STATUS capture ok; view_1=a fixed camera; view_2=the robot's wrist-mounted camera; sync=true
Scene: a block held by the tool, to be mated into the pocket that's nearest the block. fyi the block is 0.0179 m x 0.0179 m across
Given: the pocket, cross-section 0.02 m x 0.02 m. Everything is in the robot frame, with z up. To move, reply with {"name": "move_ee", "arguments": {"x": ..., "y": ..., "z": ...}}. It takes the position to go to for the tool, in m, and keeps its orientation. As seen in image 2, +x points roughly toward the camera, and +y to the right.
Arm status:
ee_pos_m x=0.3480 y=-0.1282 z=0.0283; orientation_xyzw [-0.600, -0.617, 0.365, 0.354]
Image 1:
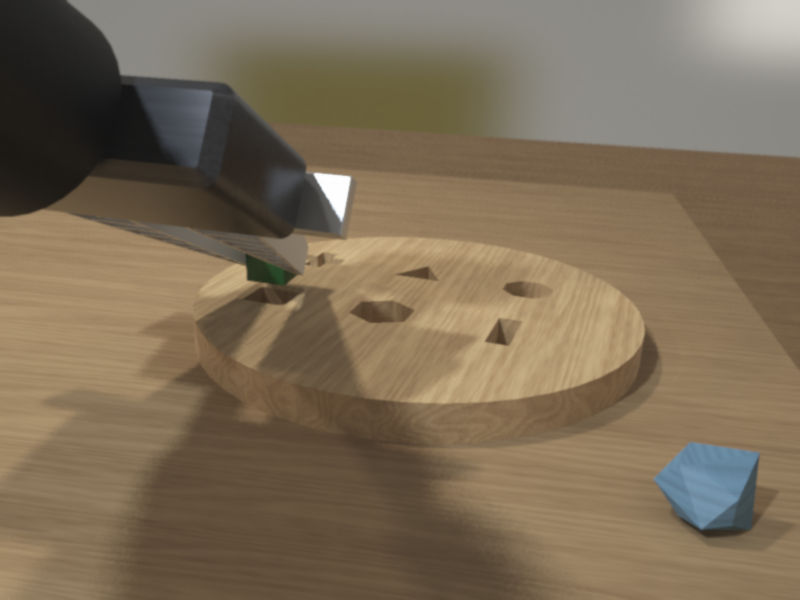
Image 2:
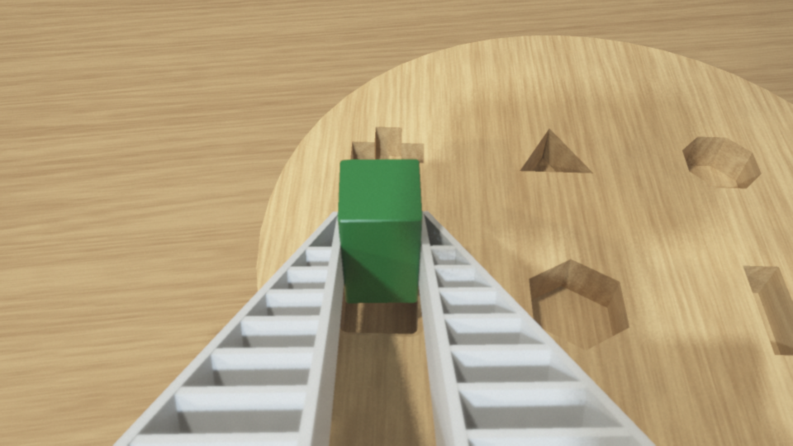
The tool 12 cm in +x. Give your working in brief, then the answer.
Now at x=0.3480 y=-0.1282 z=0.0283
Move by x=0.1200 y=0.0000 z=0.0000
x: 0.3480 + 0.1200 = 0.4680
y: -0.1282 + 0.0000 = -0.1282
z: 0.0283 + 0.0000 = 0.0283
So: {"name": "move_ee", "arguments": {"x": 0.4680, "y": -0.1282, "z": 0.0283}}
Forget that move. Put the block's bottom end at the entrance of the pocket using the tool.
{"name": "move_ee", "arguments": {"x": 0.3505, "y": -0.1286, "z": 0.0215}}
